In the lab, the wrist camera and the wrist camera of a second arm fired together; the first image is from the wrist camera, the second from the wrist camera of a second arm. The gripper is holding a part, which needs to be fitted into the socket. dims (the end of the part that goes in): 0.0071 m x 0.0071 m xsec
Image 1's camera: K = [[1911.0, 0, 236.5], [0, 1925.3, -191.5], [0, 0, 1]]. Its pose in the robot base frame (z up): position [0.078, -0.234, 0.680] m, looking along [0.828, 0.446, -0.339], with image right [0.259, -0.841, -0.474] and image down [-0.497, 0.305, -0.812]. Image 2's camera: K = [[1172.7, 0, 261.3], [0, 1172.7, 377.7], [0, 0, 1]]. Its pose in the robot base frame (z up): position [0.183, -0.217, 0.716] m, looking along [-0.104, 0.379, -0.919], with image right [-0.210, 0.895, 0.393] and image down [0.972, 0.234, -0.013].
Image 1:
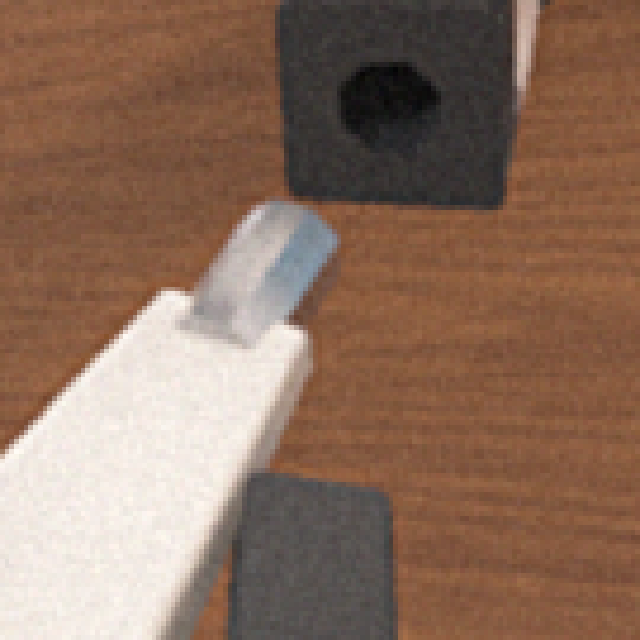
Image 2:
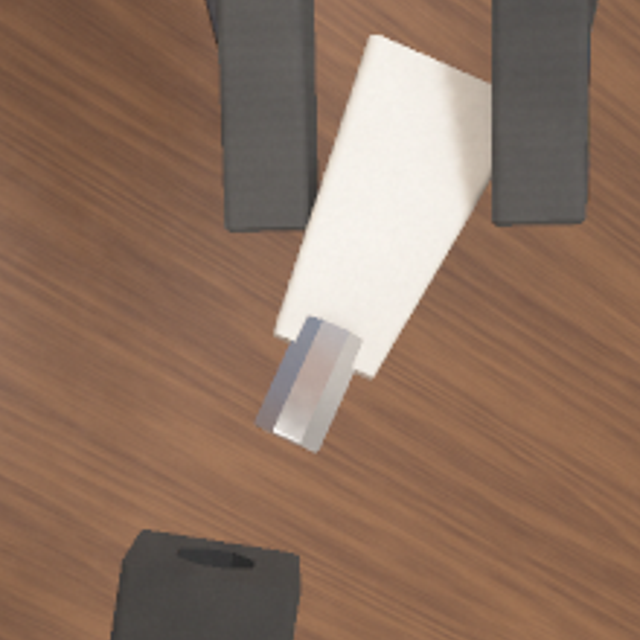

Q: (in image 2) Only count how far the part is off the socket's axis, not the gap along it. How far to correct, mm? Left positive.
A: 5.0 mm
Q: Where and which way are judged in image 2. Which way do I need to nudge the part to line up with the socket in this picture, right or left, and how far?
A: Left, 5.0 mm
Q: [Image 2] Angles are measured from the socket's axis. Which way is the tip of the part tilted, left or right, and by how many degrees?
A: Left, 15.5 degrees
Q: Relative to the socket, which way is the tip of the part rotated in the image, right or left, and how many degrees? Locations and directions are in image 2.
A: Left, 15.5 degrees
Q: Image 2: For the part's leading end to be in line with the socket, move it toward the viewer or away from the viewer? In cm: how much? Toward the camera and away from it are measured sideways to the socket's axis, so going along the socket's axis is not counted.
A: 0.40 cm toward
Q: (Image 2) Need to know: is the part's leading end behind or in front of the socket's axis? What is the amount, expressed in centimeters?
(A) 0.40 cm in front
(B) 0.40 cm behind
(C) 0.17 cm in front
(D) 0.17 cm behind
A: B
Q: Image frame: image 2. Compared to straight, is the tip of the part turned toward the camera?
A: Yes
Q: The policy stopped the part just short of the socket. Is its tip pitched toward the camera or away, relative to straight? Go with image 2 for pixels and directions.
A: Its tip is pitched toward the camera.
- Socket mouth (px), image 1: [390, 108]
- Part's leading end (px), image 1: [296, 241]
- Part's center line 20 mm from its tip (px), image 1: [157, 443]
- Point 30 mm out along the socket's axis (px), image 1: [317, 350]
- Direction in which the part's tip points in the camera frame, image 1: [0.46, -0.46, 0.76]
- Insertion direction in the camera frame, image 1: [0.22, -0.35, 0.91]
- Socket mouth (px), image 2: [215, 558]
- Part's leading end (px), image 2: [285, 439]
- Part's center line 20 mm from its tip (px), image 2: [364, 263]
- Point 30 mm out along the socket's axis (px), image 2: [262, 258]
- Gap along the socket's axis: 1.23 cm
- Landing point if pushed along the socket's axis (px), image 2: [266, 557]
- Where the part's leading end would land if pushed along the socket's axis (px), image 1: [327, 151]
